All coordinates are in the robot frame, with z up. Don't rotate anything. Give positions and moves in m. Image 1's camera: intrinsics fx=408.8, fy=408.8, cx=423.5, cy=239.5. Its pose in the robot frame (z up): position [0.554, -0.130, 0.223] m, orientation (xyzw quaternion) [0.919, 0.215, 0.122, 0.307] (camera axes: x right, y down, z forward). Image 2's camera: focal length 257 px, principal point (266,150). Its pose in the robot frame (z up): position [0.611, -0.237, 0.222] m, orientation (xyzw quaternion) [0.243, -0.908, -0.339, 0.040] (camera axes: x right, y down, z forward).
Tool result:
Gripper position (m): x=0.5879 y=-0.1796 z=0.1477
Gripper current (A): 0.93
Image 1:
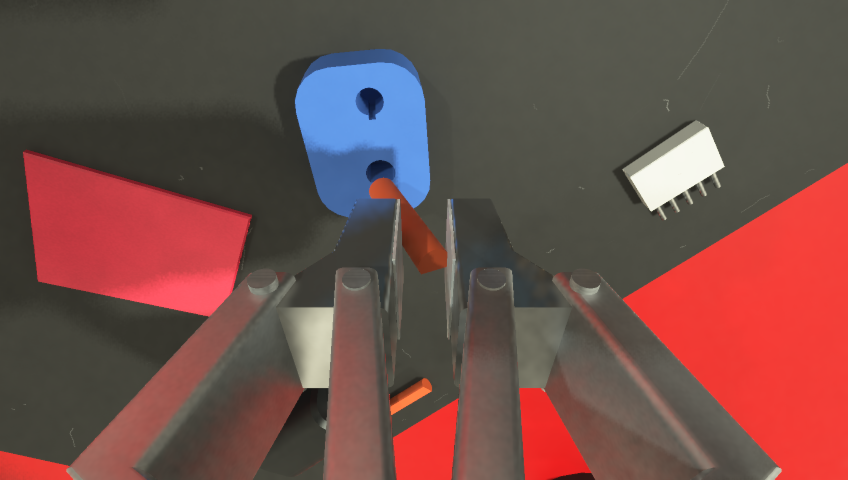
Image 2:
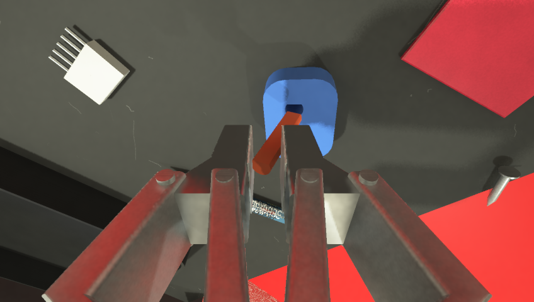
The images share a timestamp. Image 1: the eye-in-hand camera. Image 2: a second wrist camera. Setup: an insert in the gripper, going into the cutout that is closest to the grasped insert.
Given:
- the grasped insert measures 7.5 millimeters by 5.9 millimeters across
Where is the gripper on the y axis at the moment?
-0.1796 m

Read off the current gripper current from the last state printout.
0.93 A

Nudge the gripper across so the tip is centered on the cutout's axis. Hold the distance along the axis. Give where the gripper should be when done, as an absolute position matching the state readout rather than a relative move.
x=0.5873 y=-0.1789 z=0.1477
